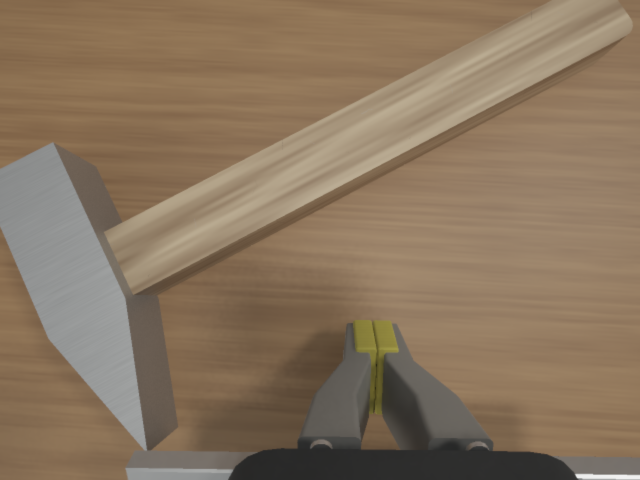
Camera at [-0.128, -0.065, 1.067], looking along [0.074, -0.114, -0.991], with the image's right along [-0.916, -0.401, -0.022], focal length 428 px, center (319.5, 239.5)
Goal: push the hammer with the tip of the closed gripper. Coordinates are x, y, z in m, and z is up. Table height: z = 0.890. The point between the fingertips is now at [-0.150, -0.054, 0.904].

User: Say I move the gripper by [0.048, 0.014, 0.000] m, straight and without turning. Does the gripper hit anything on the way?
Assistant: No

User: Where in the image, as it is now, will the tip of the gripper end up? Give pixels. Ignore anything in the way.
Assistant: [238, 332]

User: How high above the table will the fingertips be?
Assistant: 0.014 m

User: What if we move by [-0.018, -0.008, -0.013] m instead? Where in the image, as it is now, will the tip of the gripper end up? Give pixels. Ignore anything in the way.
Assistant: [417, 346]
